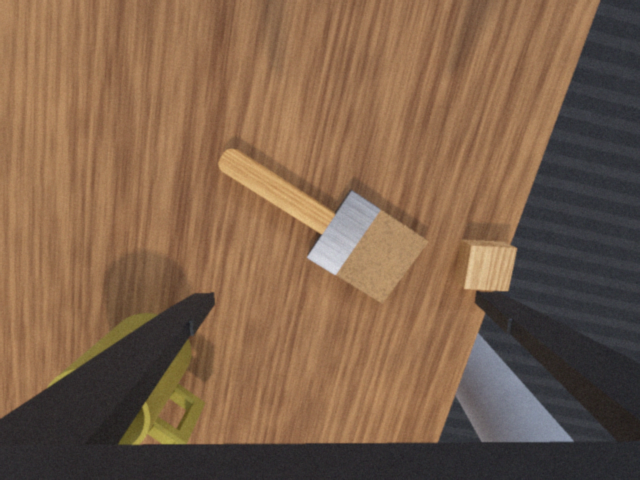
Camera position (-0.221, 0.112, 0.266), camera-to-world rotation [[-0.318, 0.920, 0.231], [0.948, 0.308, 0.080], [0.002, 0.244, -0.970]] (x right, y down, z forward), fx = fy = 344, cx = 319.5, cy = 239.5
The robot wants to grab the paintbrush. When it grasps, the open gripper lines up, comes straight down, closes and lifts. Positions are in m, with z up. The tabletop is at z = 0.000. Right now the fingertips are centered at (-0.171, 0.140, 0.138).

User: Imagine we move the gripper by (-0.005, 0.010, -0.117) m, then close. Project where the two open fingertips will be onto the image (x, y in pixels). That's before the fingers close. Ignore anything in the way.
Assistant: (276, 230) and (419, 229)

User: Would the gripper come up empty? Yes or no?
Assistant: Yes
